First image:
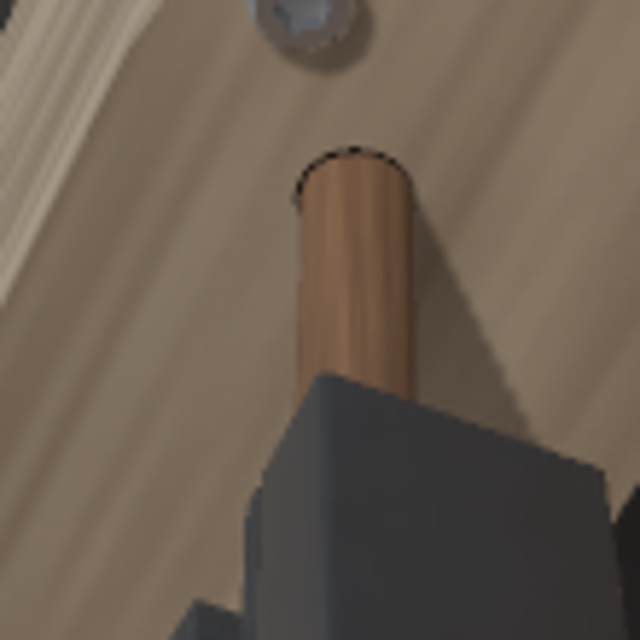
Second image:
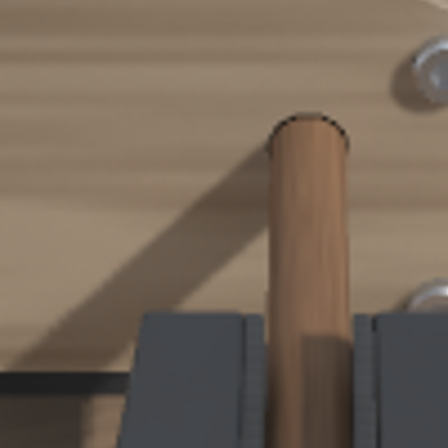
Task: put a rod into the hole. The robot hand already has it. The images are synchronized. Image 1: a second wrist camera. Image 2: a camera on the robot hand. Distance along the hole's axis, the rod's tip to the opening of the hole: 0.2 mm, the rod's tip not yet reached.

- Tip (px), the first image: (356, 200)
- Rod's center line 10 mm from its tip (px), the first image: (355, 347)
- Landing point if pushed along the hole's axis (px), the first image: (356, 198)
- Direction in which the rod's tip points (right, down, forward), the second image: [0.00, -0.52, 0.85]
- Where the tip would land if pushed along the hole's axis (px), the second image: (308, 148)
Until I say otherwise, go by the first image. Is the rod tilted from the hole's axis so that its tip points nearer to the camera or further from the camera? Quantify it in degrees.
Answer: 0.0°
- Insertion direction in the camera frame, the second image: [0.00, -0.52, 0.85]
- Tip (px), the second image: (308, 149)
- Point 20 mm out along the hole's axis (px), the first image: (355, 510)
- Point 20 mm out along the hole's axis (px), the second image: (308, 339)
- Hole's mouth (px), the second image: (308, 147)
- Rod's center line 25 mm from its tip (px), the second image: (308, 395)
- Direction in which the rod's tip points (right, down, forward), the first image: [0.03, -0.53, 0.85]
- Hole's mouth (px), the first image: (355, 198)
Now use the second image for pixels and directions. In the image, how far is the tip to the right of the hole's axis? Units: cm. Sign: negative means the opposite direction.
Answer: 0.00
